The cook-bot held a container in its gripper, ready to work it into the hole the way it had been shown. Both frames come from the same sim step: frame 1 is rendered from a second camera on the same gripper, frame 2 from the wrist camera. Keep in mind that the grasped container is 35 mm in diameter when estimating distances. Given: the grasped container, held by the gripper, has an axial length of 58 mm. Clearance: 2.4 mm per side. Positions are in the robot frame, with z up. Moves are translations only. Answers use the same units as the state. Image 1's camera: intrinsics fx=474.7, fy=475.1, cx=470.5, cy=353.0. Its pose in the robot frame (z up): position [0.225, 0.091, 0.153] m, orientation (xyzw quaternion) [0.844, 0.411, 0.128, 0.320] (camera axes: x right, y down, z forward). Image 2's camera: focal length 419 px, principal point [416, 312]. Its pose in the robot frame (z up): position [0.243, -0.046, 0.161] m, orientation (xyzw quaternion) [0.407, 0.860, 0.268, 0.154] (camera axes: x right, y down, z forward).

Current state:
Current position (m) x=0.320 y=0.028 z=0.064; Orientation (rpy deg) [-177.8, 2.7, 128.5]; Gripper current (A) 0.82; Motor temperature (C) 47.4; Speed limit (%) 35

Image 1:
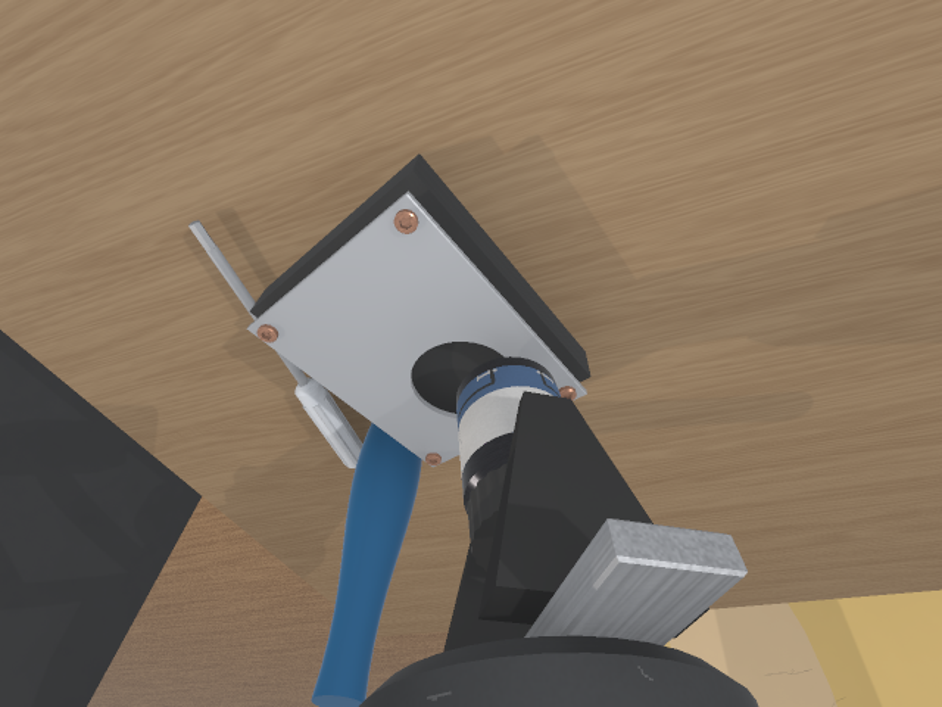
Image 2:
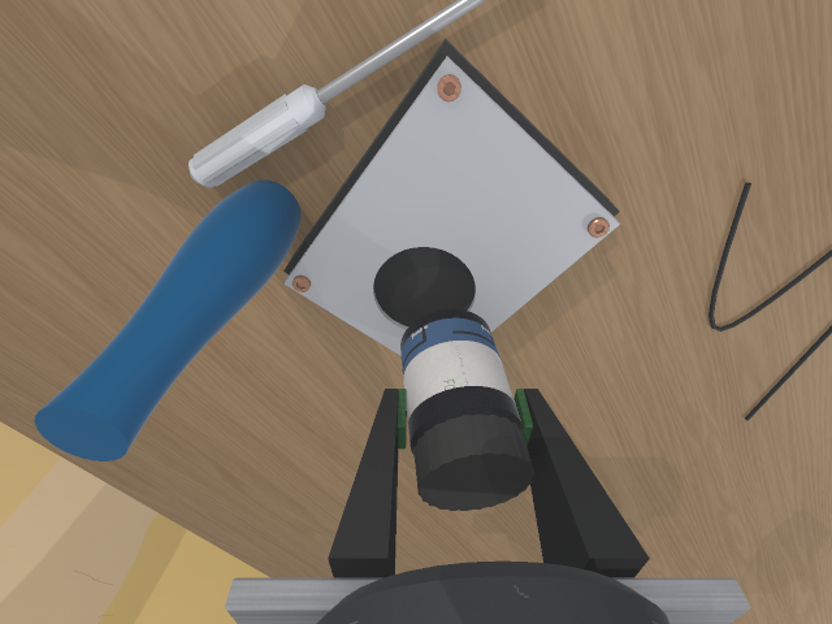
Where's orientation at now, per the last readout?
[-177.8, 2.7, 128.5]
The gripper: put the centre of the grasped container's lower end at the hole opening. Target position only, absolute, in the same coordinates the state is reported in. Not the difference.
x=0.314 y=0.013 z=0.053
